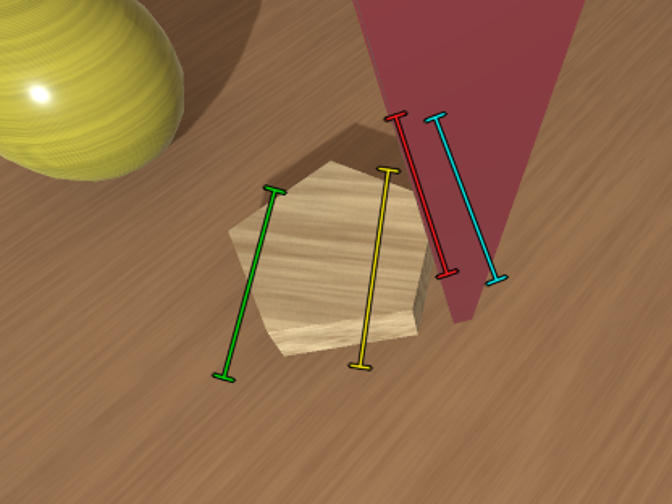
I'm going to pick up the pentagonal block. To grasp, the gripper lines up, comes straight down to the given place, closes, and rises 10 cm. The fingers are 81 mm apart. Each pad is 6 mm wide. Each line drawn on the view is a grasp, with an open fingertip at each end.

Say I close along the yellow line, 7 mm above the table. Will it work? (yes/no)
yes
